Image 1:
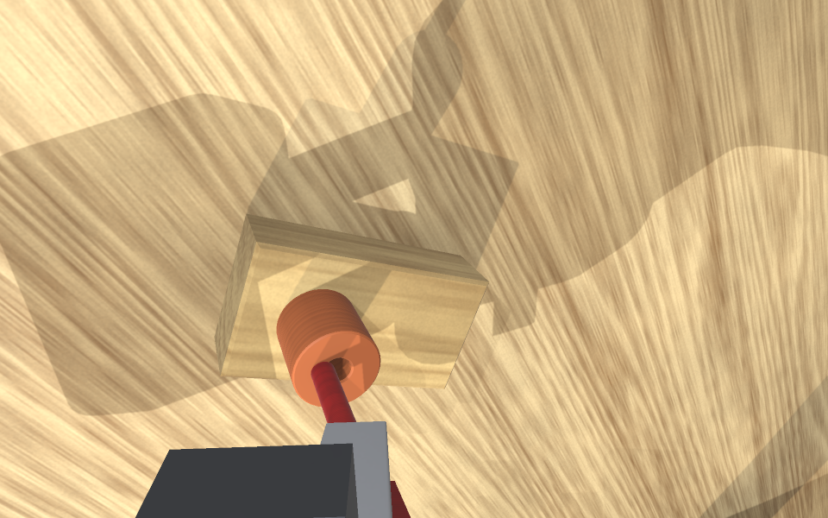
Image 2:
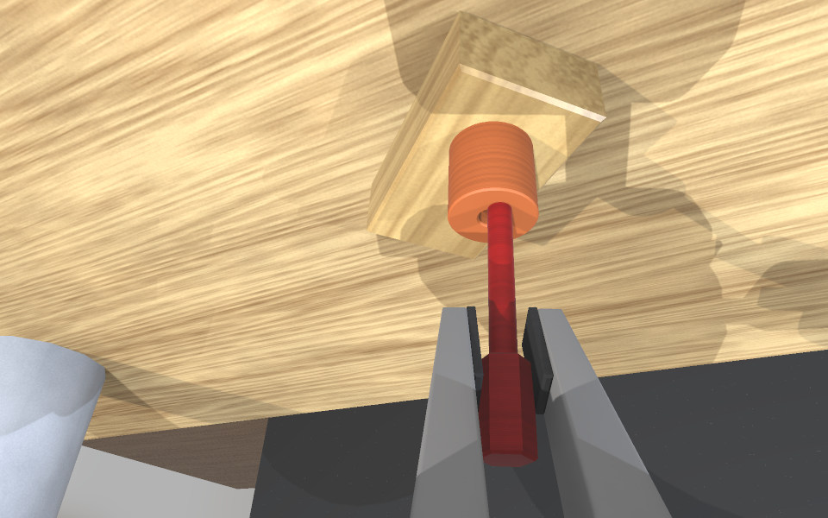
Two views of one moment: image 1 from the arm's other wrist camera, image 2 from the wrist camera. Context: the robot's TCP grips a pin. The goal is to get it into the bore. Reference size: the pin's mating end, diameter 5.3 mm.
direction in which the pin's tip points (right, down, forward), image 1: [-0.36, -0.43, 0.83]
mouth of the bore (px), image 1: (338,371)
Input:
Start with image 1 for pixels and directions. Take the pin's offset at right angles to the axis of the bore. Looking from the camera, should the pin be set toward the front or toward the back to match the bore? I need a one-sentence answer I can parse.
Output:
It should be set toward the back.
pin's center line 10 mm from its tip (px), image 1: (333,401)
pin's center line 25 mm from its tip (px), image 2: (502,311)
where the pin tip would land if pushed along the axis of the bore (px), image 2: (499,209)
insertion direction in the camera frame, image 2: [0.05, -0.84, 0.54]
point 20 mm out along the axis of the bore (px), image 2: (495,297)
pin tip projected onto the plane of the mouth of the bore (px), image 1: (322,371)
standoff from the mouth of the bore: 0.2 mm
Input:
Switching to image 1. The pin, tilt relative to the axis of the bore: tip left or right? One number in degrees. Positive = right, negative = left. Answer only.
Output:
1.2
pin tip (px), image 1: (322,371)
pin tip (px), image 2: (499,209)
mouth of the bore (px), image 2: (492,218)
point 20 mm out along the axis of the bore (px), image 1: (365,432)
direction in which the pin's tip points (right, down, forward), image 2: [0.06, -0.83, 0.55]
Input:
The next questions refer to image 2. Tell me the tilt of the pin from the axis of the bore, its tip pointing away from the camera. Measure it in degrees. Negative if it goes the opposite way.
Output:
1.1
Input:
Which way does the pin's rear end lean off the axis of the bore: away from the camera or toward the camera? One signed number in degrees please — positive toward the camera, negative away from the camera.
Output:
1.1
